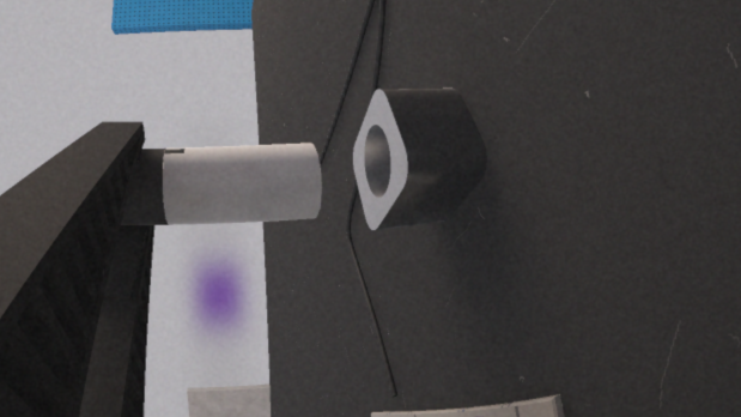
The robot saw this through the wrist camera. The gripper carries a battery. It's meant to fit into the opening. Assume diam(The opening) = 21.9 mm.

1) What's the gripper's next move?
Move the battery 4 mm up in the image and 5 mm away from the camera. Then guide it straight in.
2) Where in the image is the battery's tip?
[313, 180]
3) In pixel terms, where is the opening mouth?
[376, 161]
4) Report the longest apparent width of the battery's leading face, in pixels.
75
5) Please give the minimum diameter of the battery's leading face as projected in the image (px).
17
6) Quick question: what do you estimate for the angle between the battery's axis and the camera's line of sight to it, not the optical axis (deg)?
77
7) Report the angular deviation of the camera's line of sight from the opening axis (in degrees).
69
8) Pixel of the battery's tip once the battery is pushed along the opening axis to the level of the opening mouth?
[383, 175]
